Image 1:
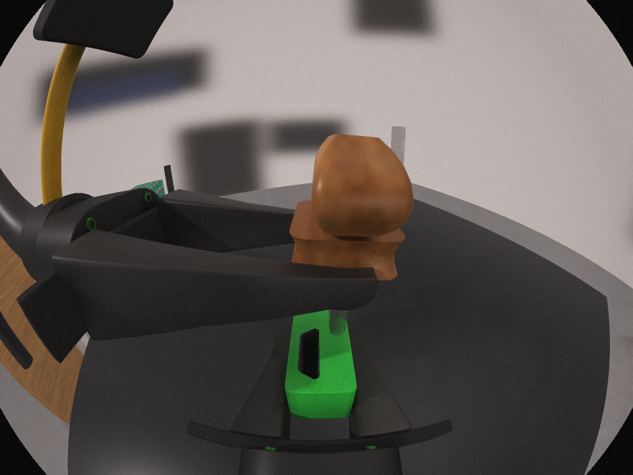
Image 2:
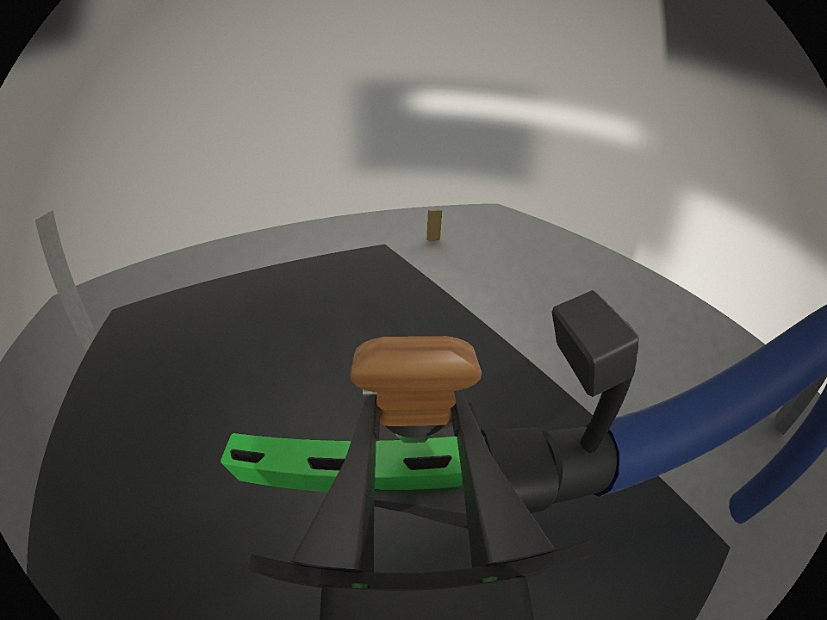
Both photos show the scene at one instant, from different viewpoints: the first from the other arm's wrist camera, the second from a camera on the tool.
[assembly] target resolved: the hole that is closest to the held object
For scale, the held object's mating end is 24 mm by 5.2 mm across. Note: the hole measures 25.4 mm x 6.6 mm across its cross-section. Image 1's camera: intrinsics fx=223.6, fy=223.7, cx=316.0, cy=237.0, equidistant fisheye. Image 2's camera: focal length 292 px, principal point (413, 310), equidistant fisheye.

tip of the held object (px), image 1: (333, 322)
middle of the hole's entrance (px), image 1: (309, 351)
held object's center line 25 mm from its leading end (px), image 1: (339, 269)
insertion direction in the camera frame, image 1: [0.00, 0.93, 0.36]
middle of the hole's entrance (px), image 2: (427, 462)
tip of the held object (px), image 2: (414, 440)
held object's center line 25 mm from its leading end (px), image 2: (414, 411)
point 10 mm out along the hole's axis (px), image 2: (427, 454)
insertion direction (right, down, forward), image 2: [0.05, 0.85, 0.53]
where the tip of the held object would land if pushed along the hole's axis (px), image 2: (415, 449)
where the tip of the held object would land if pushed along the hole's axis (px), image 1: (332, 339)
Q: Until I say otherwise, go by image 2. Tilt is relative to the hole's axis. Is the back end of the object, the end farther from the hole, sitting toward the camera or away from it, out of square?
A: Away from it
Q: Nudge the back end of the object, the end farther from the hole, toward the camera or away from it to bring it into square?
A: Toward the camera
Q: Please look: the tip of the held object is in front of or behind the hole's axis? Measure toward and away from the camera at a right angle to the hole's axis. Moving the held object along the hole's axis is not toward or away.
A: behind
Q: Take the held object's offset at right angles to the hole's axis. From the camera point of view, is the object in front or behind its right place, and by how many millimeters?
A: Behind, 9.4 mm
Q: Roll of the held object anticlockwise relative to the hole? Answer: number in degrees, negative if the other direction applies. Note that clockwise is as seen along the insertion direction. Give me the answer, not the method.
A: 0
